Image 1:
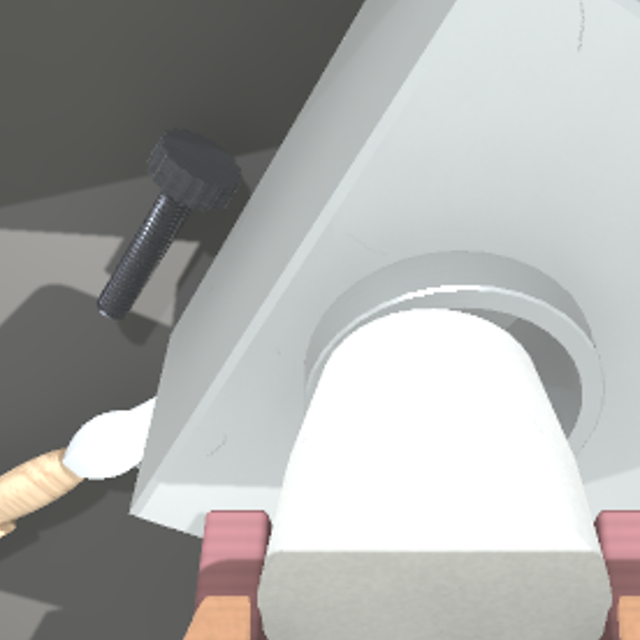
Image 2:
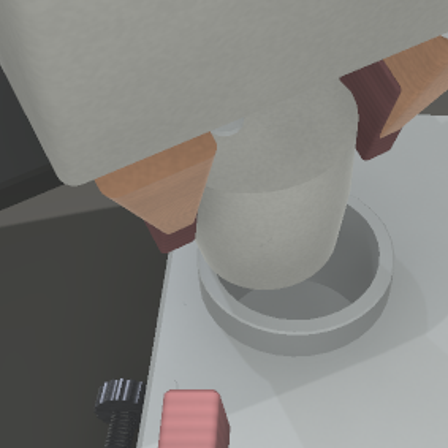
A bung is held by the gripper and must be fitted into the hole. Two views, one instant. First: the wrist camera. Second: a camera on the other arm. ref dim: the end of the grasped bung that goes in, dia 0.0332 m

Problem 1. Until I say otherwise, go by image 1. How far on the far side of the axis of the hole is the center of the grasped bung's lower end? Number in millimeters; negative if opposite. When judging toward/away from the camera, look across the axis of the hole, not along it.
-5.4
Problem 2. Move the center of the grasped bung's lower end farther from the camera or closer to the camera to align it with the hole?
Farther
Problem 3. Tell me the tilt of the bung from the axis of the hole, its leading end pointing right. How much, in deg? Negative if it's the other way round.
3
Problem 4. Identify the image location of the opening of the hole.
[455, 410]
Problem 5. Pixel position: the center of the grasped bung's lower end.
[429, 396]
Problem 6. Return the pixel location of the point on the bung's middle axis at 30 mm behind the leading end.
[433, 595]
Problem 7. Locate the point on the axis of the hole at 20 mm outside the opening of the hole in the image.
[472, 528]
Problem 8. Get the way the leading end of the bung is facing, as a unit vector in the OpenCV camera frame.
[0.00, -0.61, 0.79]
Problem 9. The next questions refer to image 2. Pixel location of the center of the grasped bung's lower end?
[268, 233]
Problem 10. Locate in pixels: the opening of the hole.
[296, 250]
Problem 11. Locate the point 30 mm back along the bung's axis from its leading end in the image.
[257, 125]
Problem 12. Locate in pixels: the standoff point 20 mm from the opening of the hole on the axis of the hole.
[298, 182]
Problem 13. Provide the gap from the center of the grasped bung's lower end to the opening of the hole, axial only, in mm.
2.5 mm
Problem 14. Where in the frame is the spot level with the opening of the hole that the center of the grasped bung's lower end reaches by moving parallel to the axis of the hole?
[268, 241]
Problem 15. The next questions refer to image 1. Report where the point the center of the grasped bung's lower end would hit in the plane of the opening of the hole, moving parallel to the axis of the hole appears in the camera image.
[427, 383]
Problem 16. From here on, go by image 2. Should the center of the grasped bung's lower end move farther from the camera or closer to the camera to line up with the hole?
Closer
